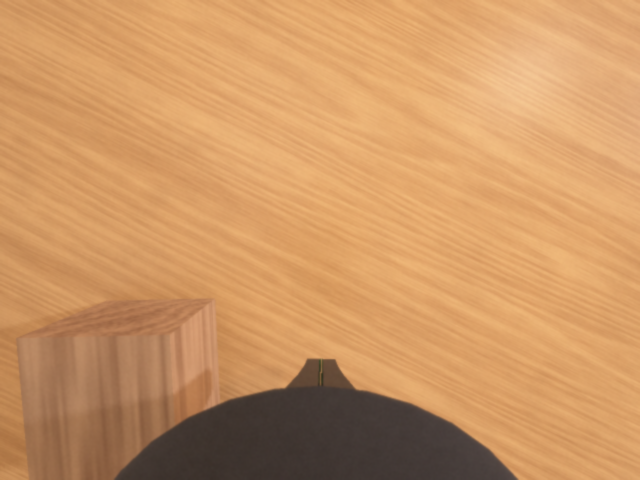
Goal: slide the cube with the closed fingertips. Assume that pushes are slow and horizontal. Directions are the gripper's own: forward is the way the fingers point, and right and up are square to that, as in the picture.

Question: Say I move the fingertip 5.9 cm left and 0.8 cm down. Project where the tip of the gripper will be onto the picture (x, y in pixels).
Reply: (169, 384)

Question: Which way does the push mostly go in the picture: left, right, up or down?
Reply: left

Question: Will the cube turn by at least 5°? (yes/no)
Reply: no
